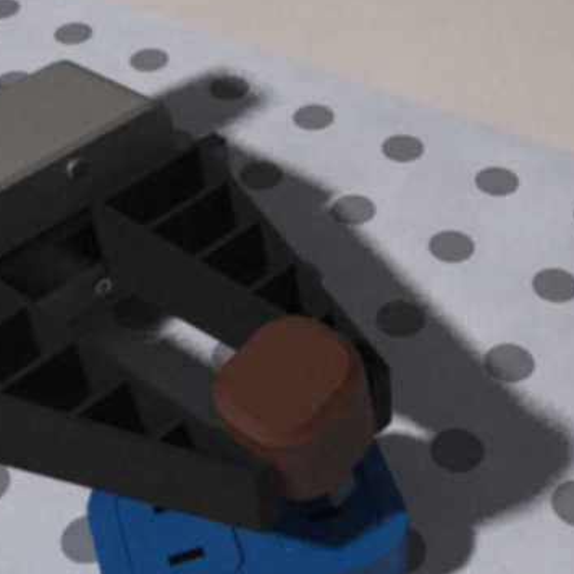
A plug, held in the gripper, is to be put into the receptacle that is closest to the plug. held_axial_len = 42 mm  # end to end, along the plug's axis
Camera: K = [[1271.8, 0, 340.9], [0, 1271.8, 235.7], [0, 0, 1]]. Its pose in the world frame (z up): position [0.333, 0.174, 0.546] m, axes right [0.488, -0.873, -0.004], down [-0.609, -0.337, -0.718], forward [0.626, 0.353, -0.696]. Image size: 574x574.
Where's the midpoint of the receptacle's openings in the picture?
[315, 489]
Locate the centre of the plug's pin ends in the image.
[320, 478]
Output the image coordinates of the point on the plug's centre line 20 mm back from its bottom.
[305, 431]
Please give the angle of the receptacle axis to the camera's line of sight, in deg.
35°
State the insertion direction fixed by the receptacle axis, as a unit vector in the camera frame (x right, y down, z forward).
[0.00, 0.72, 0.70]
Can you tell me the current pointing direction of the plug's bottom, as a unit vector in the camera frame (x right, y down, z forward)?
[0.14, 0.61, 0.78]
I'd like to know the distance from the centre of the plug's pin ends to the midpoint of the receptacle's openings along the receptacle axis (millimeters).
1.6 mm
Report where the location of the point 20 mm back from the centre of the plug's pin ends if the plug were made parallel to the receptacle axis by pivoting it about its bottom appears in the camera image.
[319, 419]
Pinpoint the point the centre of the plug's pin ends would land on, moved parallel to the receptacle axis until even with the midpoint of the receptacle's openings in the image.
[320, 483]
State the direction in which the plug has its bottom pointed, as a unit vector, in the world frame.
[0.19, -0.05, -0.98]
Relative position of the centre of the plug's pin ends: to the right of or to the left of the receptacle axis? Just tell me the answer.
Right
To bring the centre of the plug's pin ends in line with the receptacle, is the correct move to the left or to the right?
Left
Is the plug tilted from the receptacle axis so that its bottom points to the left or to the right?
Right
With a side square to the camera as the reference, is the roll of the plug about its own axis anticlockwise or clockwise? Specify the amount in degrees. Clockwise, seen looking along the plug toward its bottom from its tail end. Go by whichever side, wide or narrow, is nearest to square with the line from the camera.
Anticlockwise, 32°
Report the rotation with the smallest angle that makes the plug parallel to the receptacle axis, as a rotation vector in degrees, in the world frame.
[3, 11, 0]
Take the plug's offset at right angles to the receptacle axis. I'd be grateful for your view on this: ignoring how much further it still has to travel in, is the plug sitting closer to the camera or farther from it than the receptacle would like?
farther
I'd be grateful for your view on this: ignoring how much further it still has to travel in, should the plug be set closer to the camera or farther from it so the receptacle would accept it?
closer
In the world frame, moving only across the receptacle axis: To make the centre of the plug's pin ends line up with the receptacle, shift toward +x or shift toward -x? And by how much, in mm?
-x, 1.9 mm
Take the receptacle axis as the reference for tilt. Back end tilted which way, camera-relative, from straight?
Toward the camera.
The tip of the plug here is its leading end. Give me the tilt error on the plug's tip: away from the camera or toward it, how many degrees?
Away from the camera, 8°
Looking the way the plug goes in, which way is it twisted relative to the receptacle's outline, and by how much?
Counterclockwise, 29°
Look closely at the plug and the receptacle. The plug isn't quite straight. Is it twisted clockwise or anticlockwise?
anticlockwise
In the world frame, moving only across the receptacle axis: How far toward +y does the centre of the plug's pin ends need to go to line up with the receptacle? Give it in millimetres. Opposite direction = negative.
0.2
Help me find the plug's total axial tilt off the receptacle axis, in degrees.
11°
